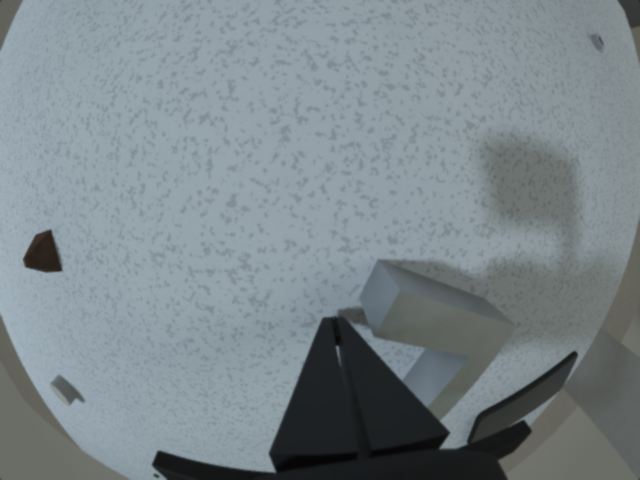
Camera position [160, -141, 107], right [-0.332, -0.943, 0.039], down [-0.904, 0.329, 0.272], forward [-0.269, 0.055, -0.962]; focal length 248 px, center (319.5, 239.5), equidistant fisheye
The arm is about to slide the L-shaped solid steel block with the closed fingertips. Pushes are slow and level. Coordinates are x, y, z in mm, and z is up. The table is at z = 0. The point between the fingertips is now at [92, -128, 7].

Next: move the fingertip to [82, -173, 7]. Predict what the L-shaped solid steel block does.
It slides, and turns clockwise by about 25° (seen from above).
